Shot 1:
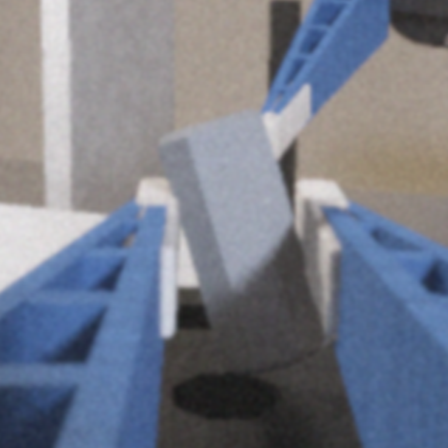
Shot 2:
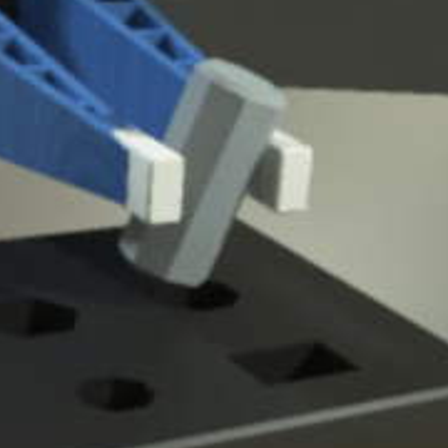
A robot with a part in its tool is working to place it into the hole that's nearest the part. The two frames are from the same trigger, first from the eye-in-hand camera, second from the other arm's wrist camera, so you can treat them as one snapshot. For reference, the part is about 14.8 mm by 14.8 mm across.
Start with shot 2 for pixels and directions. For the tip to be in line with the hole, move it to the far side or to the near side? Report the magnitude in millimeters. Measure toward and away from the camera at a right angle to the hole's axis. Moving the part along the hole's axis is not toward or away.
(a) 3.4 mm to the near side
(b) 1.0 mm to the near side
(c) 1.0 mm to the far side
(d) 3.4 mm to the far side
d
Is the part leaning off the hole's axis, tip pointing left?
Yes
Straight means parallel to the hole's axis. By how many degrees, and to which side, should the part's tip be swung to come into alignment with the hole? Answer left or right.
20 degrees, right
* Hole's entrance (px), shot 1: (226,394)
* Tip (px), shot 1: (277,357)
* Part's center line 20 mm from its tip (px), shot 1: (236,219)
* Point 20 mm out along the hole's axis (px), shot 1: (228,256)
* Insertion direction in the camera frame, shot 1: [-0.01, 0.98, 0.20]
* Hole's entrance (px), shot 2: (194,293)
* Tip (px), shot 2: (160,267)
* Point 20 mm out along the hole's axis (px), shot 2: (203,179)
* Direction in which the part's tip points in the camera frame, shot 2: [-0.39, 0.79, 0.47]
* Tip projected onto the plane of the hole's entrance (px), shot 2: (158,298)
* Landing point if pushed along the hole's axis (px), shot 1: (276,394)
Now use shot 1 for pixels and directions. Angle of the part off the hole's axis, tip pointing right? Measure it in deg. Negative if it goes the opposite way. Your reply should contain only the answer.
+18
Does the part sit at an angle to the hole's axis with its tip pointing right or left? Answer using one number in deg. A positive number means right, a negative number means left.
+18
